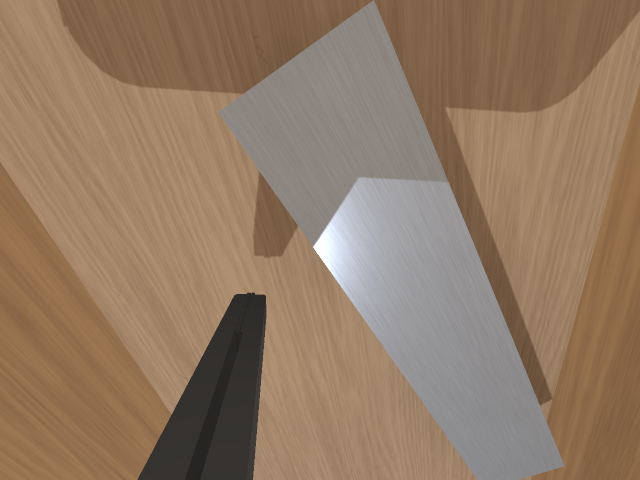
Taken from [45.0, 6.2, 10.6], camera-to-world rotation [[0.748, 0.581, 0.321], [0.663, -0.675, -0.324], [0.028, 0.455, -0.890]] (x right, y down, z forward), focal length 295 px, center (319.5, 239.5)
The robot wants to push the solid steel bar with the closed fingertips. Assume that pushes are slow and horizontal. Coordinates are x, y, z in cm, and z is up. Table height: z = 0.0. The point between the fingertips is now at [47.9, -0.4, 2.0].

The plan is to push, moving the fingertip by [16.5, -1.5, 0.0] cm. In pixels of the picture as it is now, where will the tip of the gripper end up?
[478, 469]

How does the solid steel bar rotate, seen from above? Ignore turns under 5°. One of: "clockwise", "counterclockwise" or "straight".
straight
